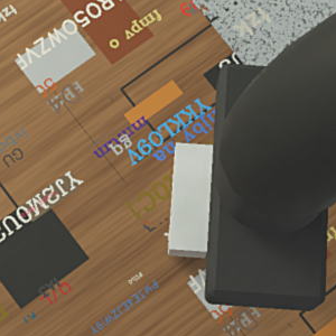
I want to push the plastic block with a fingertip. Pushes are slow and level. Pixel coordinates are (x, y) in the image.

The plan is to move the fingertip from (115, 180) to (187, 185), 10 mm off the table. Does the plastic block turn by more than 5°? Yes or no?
Yes
